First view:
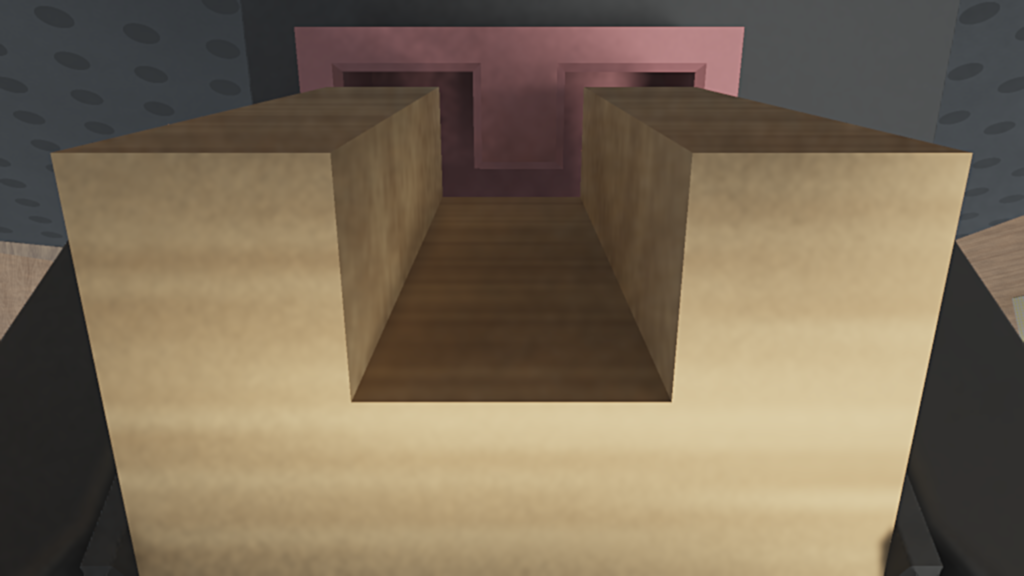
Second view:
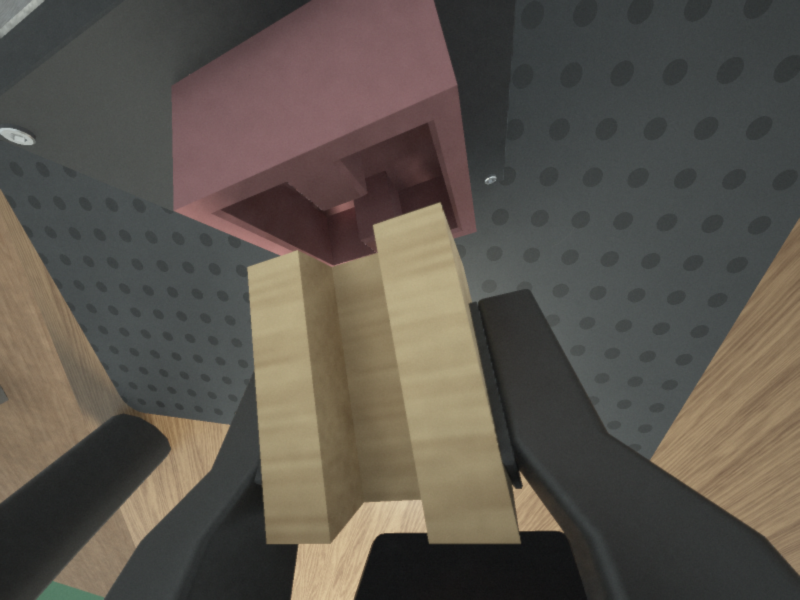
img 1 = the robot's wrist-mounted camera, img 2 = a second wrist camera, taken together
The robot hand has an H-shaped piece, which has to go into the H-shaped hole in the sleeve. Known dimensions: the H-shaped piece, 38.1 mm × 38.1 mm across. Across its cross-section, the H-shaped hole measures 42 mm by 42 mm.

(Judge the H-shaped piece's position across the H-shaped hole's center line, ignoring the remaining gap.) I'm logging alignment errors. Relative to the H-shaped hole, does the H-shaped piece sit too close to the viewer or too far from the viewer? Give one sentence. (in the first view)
It sits too close to the viewer.
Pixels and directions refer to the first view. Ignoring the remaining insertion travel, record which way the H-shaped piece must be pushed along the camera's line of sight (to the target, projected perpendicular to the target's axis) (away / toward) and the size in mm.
Away, 1 mm
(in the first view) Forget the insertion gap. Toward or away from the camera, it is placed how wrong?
Too much toward the camera
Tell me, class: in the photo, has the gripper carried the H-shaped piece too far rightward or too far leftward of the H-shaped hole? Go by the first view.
It has carried it too far leftward.
